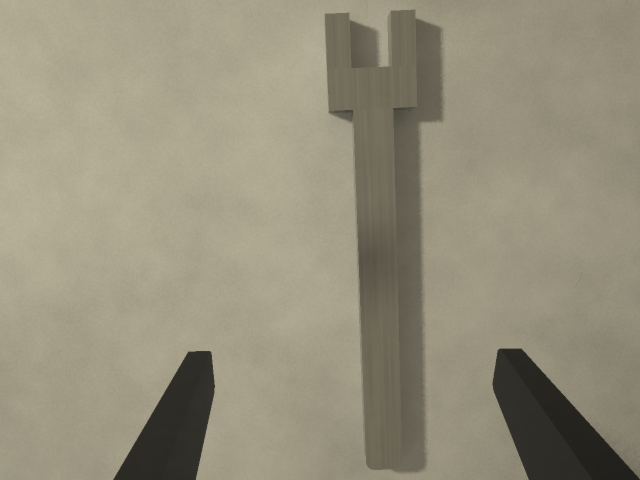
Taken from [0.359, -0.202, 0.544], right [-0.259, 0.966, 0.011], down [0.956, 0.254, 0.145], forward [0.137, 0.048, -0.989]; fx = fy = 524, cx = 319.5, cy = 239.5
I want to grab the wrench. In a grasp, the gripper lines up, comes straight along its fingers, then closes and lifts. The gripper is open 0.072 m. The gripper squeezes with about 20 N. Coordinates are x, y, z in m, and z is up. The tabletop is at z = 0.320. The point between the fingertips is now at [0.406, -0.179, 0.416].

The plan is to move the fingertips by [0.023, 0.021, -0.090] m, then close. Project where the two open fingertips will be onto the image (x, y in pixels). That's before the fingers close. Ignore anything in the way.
[287, 350] and [453, 348]

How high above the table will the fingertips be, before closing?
0.006 m

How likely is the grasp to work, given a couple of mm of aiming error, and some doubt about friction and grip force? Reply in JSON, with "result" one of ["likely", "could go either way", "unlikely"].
{"result": "likely"}

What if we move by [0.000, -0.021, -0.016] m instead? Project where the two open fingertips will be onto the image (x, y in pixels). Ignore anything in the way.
[150, 328] and [403, 326]
